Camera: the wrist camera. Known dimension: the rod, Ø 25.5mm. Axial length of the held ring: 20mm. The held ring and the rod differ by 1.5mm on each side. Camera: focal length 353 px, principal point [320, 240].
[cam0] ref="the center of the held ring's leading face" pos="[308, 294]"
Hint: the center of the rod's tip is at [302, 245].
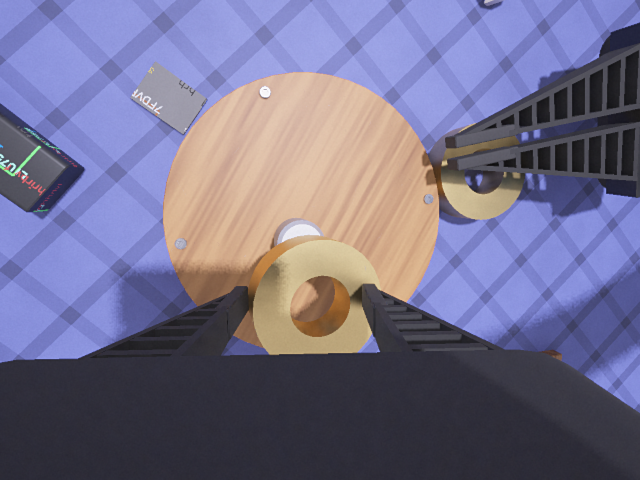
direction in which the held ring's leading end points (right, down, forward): [-0.31, -0.13, 0.94]

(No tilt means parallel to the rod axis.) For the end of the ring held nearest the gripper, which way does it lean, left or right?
right

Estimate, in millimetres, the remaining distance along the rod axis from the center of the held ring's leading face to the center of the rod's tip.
Can't tell exactly from nearly end-on: about 0 to 19 mm. A side view would settle it.
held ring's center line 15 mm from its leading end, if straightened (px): [314, 303]
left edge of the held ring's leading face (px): [247, 300]
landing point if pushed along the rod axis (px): [305, 289]

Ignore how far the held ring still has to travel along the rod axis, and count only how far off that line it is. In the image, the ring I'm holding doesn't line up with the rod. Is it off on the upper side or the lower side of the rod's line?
lower

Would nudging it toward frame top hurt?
No
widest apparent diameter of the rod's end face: 41 px
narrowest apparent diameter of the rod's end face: 40 px
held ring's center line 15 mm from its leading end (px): [317, 303]
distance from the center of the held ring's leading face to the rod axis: 23.9 mm
